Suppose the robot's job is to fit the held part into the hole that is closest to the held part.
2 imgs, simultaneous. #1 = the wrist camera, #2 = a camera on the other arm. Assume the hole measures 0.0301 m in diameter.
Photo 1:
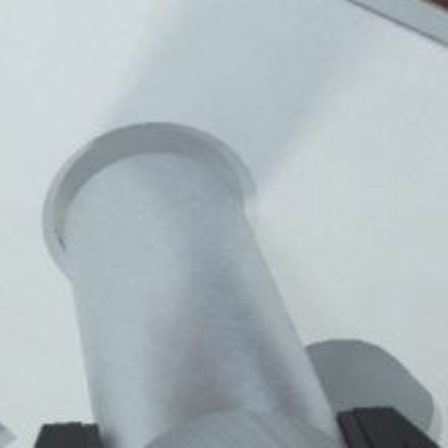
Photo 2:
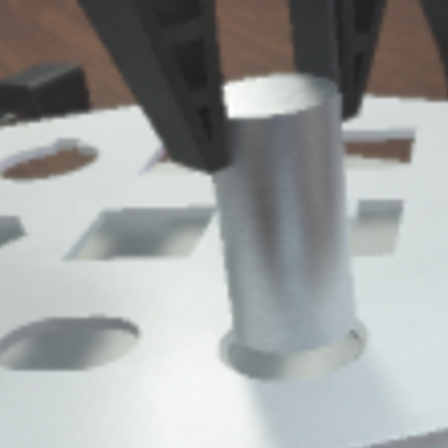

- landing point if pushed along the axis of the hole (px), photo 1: (147, 212)
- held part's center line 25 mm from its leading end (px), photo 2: (283, 217)
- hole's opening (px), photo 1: (150, 217)
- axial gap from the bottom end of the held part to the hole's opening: 5.0 mm
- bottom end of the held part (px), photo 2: (294, 322)
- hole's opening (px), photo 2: (292, 341)
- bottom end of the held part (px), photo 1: (153, 231)
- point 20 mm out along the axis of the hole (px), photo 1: (174, 300)
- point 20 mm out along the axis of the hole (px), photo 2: (283, 260)
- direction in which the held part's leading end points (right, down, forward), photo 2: [0.10, 0.88, 0.47]
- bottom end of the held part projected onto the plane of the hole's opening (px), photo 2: (297, 342)

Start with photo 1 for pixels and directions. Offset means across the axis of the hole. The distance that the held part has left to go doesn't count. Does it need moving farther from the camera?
Yes.

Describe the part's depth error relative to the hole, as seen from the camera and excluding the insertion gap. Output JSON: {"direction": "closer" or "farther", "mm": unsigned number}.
{"direction": "closer", "mm": 1.0}
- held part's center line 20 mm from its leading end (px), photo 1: (179, 318)
